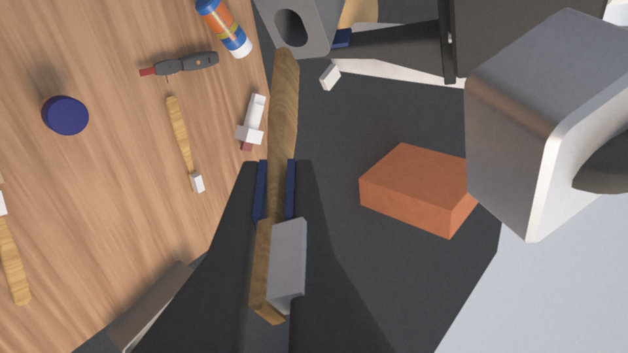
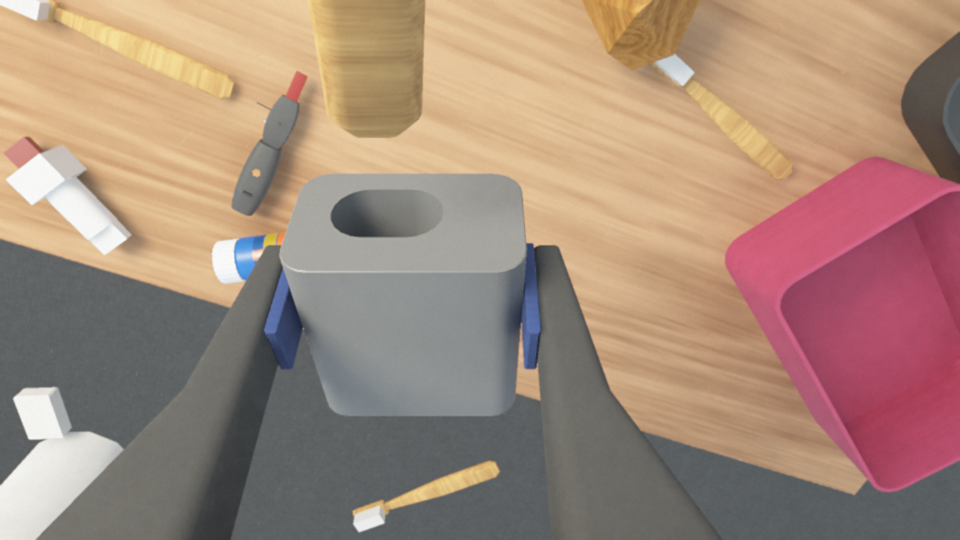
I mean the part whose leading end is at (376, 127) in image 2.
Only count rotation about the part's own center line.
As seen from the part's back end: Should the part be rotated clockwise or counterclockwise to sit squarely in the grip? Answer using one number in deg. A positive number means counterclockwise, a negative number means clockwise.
-22.9
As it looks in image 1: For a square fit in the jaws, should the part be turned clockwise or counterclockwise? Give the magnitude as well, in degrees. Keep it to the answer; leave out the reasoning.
Clockwise, 22.9°
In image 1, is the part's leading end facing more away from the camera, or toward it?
Away
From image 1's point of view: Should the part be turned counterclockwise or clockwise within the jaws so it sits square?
Clockwise
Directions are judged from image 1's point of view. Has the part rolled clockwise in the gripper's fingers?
No
